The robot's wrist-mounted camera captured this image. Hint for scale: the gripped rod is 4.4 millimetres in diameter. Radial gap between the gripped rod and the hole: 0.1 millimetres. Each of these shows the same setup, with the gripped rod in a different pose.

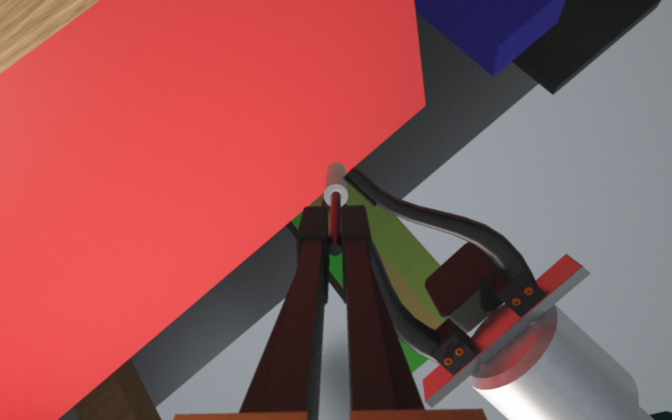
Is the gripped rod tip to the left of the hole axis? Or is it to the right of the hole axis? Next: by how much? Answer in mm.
0.0 mm
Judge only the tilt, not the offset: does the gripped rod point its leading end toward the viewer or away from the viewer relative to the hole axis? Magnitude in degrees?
0°
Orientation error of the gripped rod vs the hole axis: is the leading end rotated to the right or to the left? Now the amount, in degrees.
0°

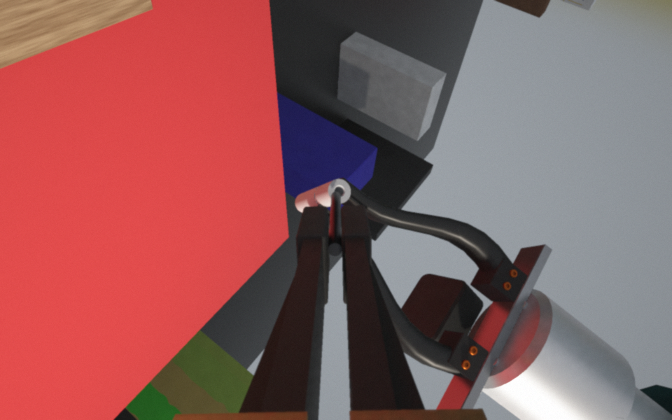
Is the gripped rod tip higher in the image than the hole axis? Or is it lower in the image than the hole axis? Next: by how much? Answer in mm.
1.7 mm lower
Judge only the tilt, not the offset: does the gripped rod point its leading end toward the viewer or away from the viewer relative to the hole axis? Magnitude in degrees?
29° away
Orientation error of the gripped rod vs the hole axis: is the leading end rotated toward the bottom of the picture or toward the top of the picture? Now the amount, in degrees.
15° up

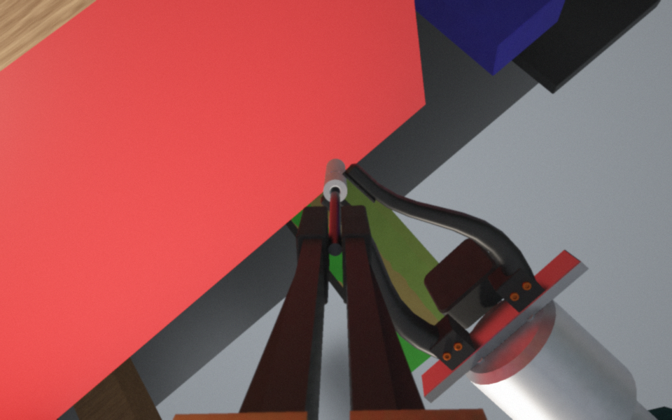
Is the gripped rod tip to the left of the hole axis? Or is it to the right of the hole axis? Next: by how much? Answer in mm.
0.0 mm
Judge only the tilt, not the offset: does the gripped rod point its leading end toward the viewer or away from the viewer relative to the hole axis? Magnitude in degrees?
0°
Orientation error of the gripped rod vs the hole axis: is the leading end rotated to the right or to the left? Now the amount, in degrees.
0°

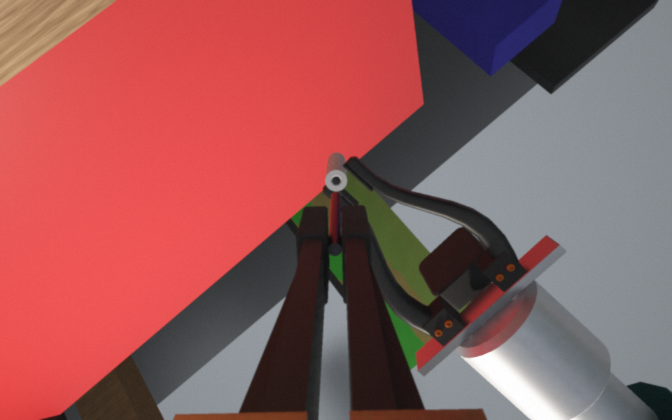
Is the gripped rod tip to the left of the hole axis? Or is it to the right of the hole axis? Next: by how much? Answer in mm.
0.0 mm
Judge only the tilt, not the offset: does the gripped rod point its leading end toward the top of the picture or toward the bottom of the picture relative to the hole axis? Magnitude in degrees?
0°
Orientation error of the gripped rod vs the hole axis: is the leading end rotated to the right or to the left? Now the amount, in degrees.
0°

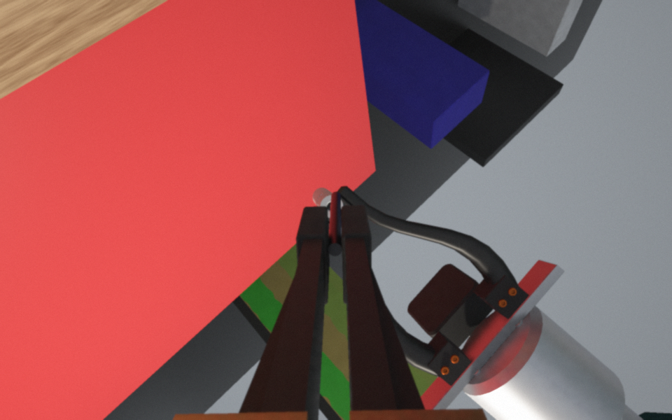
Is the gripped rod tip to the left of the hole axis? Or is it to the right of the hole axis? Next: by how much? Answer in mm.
0.1 mm left
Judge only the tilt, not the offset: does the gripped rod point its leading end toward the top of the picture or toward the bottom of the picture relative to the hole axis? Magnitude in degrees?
10° up
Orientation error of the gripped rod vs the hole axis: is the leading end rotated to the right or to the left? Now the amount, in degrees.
7° right

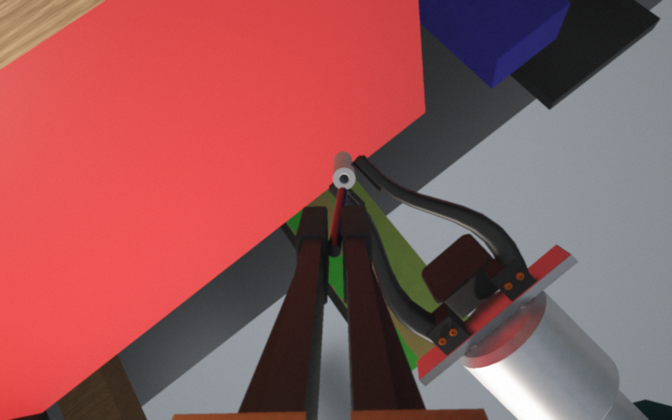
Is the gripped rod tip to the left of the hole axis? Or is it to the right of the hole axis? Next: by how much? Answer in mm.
0.9 mm left
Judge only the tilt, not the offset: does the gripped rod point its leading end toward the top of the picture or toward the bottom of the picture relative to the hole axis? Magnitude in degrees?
3° up
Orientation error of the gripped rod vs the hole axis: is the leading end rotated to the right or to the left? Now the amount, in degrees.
3° right

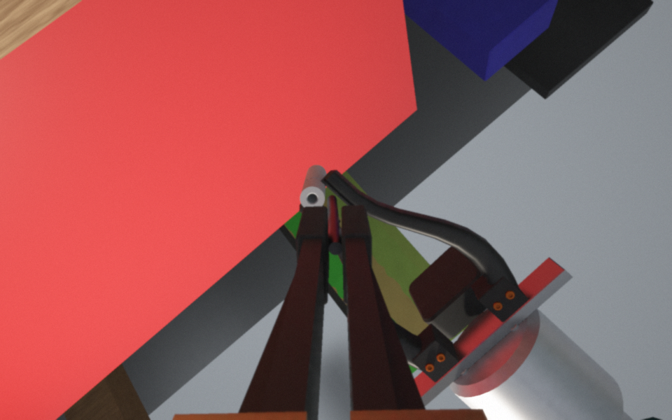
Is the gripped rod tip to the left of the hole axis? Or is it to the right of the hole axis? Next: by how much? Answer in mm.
9.0 mm right
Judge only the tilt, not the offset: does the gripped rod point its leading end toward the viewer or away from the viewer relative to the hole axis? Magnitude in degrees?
1° away
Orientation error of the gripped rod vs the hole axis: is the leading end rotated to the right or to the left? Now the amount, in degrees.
1° left

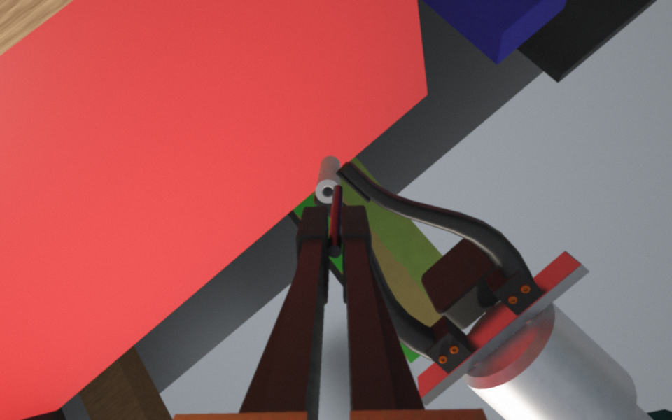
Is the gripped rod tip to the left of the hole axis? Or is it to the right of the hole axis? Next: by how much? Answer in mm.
4.5 mm right
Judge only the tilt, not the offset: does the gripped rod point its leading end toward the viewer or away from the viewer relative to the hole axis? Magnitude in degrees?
2° toward
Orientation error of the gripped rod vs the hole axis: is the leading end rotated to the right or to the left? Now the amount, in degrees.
0°
